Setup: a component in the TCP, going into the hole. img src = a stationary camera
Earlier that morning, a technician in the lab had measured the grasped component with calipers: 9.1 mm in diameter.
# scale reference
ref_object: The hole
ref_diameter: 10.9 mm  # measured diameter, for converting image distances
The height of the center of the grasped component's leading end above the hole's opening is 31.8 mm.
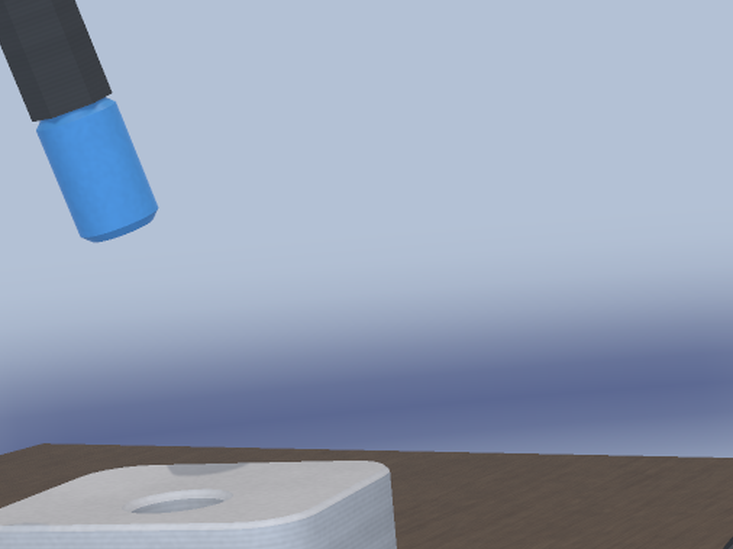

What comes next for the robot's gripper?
Swing the component's rear end 16° right and 7° away from the camera, pivoting on its bottom. Move the component 3.0 mm right and 3.0 mm away from the camera. Then guide it straight in.
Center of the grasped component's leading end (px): (122, 230)
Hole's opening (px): (177, 501)
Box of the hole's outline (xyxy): [129, 490, 225, 511]
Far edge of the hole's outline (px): (176, 492)
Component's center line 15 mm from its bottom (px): (71, 103)
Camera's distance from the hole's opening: 21.7 cm
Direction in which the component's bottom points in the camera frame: [0.31, 0.91, 0.27]
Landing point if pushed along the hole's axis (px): (151, 509)
